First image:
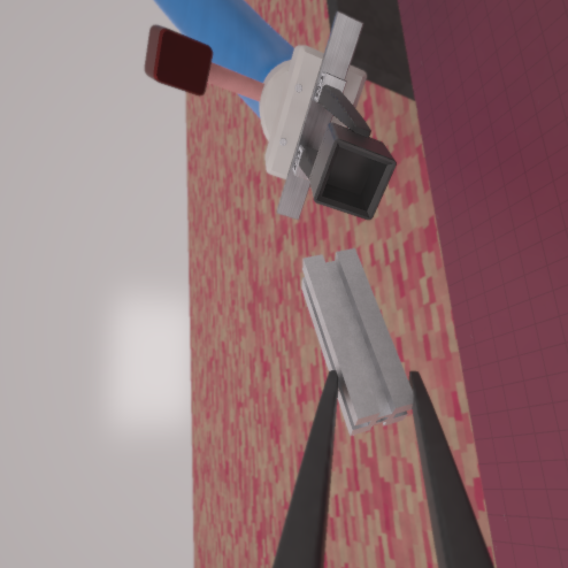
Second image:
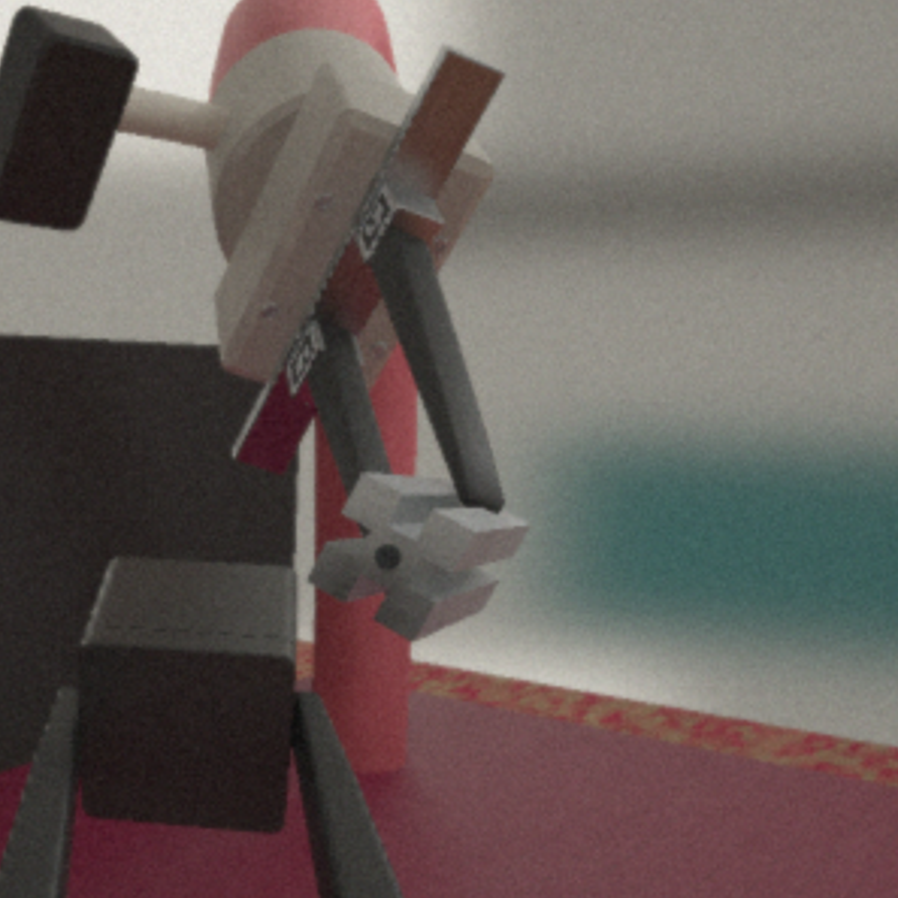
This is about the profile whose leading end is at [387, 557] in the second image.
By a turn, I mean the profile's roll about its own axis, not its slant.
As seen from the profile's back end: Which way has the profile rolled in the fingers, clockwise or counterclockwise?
Clockwise
